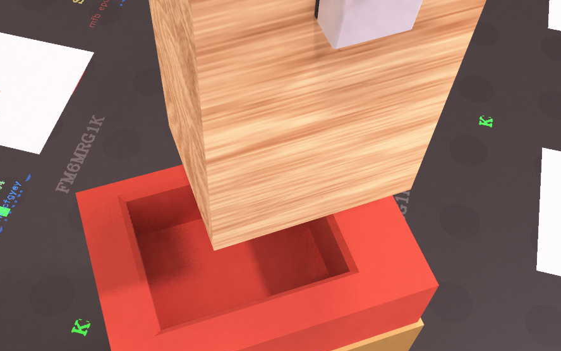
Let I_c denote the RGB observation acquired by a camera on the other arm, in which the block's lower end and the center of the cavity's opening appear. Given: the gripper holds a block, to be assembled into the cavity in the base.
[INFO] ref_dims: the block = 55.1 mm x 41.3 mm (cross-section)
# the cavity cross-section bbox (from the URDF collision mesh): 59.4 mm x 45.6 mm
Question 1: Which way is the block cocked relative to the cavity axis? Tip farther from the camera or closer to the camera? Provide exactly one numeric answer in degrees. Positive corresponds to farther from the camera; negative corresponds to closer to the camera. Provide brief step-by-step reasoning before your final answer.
Tip at (286, 158)
50 mm back along its center line: (299, 25)
If it were straight, that would be at (298, 23)
The difference has a component of 2.0 px closer to the camera
At about 3.38 px/mm, that's 2.0 / 3.38 = 0.6 mm
Its back end leans asin(0.6 / 50) = 1° that way, so its tip points farther from the camera
Final answer: 1
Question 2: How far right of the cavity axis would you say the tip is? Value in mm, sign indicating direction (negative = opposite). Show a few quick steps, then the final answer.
Tip at (286, 158), cavity at (234, 232)
Gap along the axis ≈ 32.7 mm
Pushed straight in, it lands at (281, 217)
Its miss has a component of 46.8 px right
Scale that way ≈ 3.18 px/mm
Offset = 46.8 / 3.18 = 14.7 mm
Final answer: 14.7
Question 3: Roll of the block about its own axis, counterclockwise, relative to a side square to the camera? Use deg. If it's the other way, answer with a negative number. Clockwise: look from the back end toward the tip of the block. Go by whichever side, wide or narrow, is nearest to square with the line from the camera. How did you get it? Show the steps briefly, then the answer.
Across its tip, its midline runs from (193, 185) to (375, 132)
Square to the camera, that would run from (190, 149) to (384, 167)
So it's rolled about 25° counterclockwise
Final answer: 25
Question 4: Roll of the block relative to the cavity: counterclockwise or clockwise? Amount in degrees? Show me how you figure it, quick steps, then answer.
Across its tip, its midline runs from (193, 185) to (375, 132)
Matched to the cavity, that would run from (192, 183) to (375, 134)
So it's rolled about 1° counterclockwise
Final answer: counterclockwise, 1°
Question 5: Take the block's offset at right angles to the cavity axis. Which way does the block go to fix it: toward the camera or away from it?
Toward the camera, 5.8 mm.
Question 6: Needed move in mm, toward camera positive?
5.8 mm
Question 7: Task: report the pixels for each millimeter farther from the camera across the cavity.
2.8
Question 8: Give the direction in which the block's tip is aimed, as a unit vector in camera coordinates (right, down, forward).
[-0.02, 0.52, 0.85]
